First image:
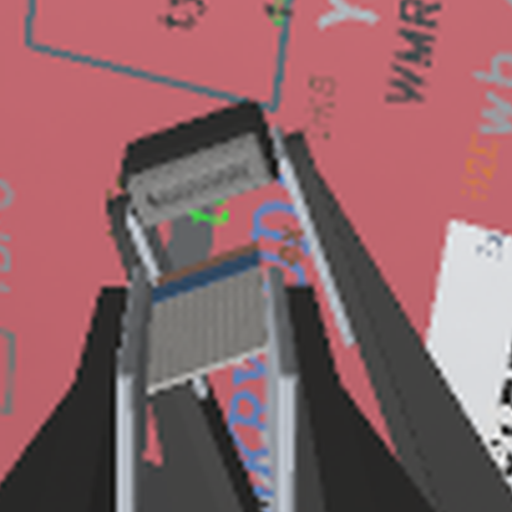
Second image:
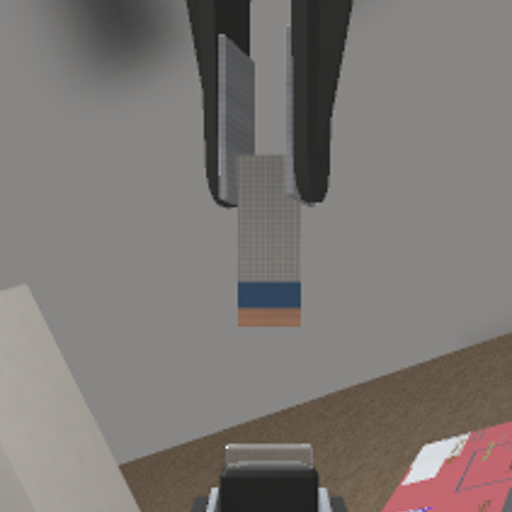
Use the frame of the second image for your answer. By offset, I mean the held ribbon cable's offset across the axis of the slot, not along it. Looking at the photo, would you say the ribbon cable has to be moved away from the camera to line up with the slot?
Yes

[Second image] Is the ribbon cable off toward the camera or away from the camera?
toward the camera
